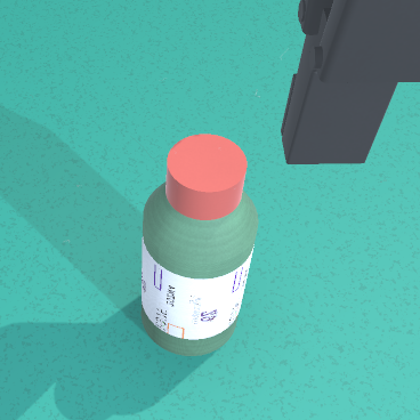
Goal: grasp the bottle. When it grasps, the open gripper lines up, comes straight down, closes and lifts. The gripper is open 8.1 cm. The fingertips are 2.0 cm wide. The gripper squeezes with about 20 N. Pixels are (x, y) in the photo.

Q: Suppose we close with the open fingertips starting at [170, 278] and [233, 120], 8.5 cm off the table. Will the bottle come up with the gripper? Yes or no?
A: Yes
